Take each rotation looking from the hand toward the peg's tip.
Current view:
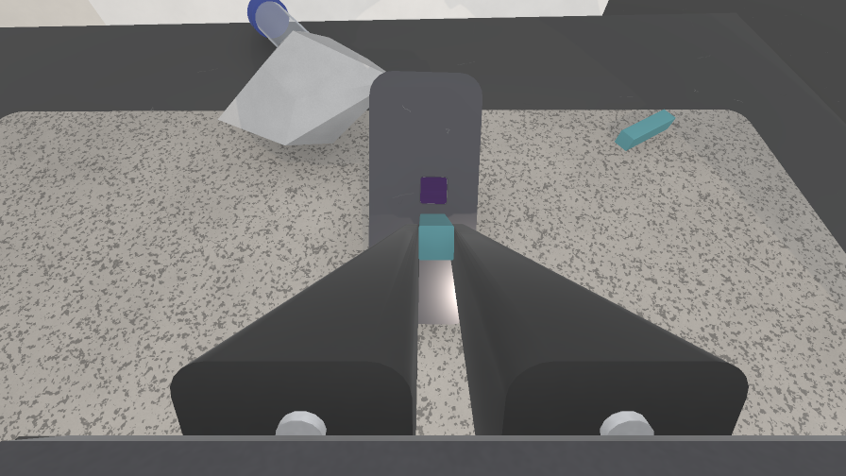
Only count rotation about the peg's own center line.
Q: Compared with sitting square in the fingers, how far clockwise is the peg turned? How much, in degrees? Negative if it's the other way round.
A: 0
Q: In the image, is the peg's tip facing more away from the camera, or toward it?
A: away
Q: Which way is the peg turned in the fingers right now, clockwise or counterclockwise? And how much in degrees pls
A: 0 degrees
